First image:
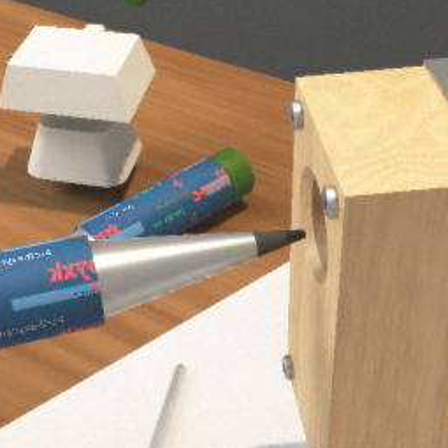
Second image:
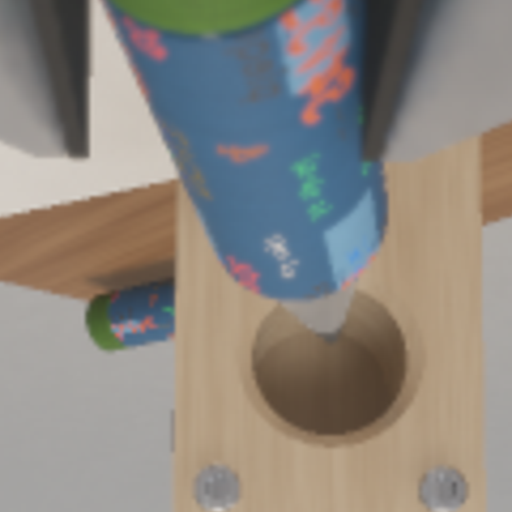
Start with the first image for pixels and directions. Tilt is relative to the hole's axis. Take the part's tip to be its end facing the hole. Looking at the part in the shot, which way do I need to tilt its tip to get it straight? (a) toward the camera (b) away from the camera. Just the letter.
a
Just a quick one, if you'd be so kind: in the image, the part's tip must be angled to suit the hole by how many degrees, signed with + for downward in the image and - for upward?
+6°
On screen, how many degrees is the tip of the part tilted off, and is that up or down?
6°, up
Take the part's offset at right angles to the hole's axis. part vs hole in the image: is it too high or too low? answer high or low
low
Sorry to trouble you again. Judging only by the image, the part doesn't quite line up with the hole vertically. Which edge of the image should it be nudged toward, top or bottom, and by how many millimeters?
Top, 1.5 mm
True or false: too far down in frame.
True
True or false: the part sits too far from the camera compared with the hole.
True
